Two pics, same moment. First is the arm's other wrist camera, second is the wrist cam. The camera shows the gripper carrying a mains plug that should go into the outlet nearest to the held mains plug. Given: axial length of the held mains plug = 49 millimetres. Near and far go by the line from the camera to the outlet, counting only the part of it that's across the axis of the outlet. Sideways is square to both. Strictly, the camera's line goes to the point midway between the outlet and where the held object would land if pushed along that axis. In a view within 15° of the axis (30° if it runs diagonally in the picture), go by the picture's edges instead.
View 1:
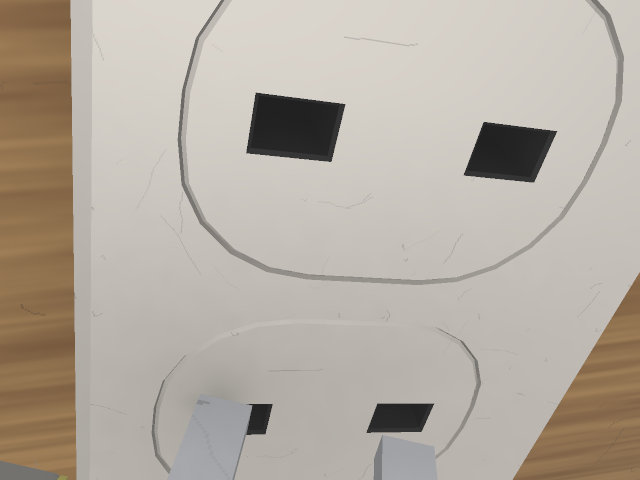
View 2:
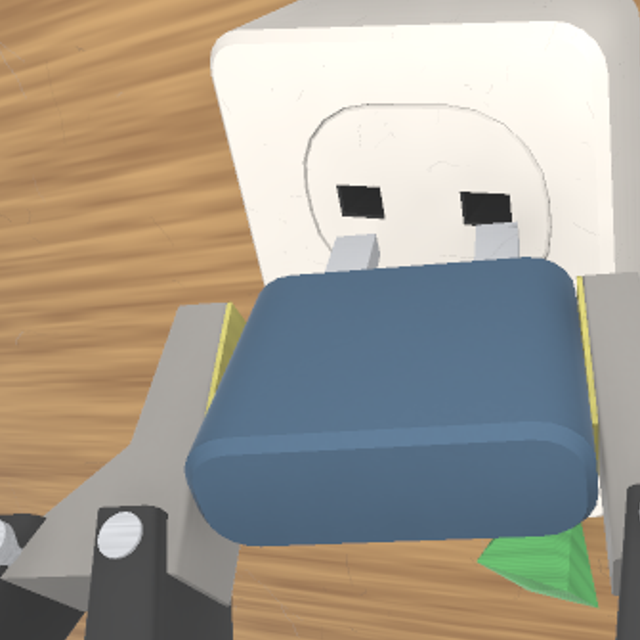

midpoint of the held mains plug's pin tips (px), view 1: (314, 429)
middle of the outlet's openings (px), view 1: (321, 418)
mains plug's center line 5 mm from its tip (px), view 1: (310, 461)
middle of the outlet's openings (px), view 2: (421, 205)
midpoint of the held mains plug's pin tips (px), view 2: (427, 238)
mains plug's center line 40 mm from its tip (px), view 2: (397, 430)
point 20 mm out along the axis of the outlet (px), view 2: (365, 269)
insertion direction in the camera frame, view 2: [0.36, -0.44, 0.82]
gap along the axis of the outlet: 4 mm
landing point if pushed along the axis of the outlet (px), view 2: (438, 225)
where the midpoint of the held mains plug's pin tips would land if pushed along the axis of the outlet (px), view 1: (308, 401)

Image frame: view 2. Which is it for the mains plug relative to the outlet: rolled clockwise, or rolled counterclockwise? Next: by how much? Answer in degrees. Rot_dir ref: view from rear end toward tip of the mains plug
0 deg

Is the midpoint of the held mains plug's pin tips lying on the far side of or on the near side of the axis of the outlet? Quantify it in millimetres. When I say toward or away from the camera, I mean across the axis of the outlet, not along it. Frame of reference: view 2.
far side, 1 mm

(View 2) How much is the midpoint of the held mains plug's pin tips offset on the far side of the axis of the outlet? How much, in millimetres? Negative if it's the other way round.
1

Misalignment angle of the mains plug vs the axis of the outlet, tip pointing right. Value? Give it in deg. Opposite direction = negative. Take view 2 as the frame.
-16

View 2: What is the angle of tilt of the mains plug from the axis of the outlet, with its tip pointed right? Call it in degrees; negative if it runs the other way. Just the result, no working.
-16
